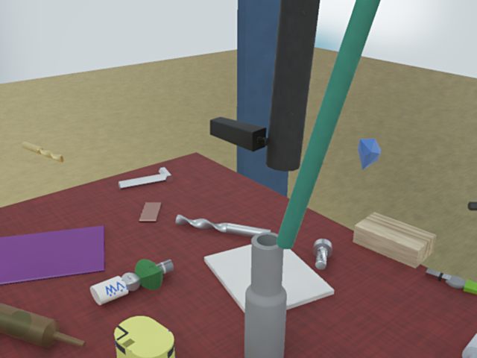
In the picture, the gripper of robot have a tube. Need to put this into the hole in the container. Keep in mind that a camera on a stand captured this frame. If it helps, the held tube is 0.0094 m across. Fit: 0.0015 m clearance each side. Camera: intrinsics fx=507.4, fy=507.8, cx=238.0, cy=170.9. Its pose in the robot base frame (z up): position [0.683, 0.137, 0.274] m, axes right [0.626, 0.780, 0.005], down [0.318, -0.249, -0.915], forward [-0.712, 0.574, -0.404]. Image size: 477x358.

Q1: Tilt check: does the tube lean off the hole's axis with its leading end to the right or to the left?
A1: left
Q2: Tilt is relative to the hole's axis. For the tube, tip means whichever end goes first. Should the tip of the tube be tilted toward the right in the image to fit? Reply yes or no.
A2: yes
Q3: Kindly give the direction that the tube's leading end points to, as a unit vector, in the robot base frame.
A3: [-0.26, -0.04, -0.96]
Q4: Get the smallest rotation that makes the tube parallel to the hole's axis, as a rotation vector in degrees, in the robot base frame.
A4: [3, -15, 0]
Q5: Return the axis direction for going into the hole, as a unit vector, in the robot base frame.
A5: [0.00, 0.00, -1.00]
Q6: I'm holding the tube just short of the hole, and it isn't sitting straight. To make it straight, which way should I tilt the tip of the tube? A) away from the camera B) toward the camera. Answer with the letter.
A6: B
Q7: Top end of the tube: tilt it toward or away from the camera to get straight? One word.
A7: away
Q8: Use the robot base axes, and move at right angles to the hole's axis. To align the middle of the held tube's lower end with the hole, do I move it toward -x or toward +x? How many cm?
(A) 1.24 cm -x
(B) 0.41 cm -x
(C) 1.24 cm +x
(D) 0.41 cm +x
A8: A
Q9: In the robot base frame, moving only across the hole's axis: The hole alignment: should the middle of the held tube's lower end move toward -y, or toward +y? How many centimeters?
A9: -y, 0.07 cm
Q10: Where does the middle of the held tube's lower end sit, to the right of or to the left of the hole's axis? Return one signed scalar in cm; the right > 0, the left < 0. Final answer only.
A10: 0.91
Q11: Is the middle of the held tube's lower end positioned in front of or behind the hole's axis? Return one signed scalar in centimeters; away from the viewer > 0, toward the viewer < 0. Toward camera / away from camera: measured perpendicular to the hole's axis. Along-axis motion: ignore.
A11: -0.85
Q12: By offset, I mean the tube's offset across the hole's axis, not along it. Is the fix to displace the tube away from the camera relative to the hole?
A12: Yes
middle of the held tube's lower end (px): (284, 243)
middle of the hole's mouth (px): (267, 240)
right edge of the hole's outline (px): (279, 240)
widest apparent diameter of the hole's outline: 22 px
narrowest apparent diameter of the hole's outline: 12 px
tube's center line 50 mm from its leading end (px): (311, 166)
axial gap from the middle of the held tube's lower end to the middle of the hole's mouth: 0.38 cm
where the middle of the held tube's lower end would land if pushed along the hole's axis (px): (284, 249)
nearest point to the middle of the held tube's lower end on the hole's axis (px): (268, 234)
